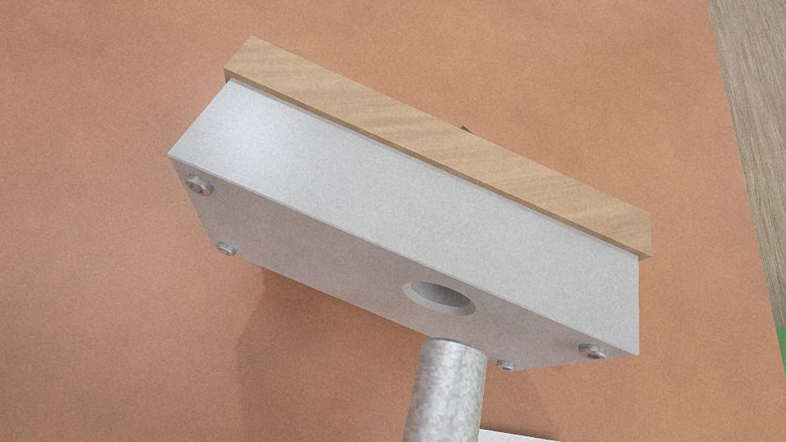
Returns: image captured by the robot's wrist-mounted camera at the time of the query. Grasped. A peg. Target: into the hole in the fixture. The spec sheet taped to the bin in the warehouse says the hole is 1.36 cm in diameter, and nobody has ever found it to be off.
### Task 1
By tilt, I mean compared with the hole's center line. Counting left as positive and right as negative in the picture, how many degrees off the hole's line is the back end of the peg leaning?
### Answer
-4°

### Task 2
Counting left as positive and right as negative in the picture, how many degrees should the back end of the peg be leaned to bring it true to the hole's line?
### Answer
4°

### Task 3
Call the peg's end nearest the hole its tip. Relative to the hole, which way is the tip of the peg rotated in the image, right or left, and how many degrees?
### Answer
Left, 4 degrees

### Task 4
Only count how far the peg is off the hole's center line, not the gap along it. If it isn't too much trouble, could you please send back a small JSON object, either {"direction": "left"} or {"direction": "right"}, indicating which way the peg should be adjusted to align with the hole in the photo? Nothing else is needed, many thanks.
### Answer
{"direction": "left"}

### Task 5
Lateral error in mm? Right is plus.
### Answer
5.7 mm

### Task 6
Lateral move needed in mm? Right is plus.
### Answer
-5.7 mm
